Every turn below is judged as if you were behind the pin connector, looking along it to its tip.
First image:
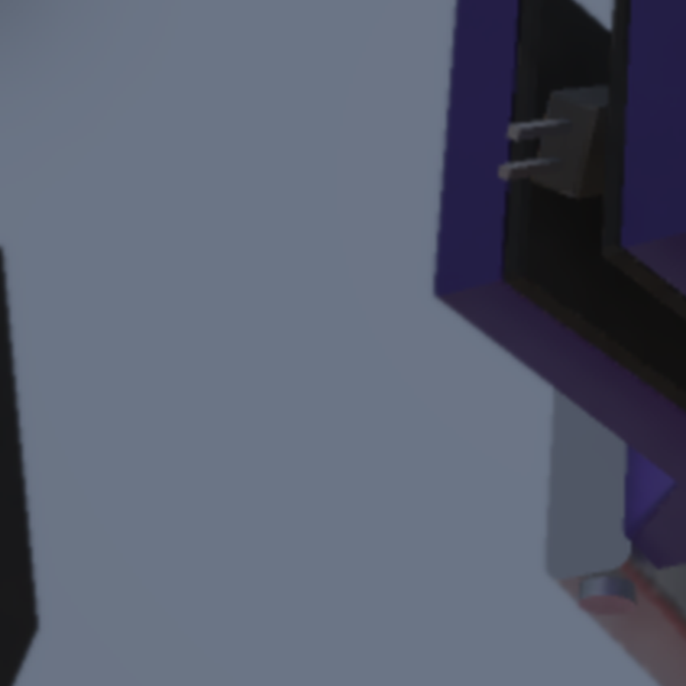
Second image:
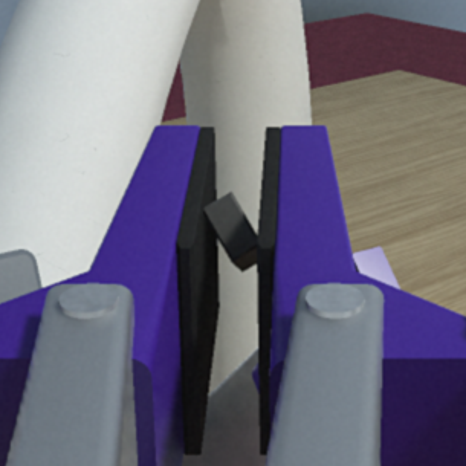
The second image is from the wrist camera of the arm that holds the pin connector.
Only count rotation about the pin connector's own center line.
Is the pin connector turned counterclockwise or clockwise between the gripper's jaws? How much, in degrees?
Counterclockwise, 31°
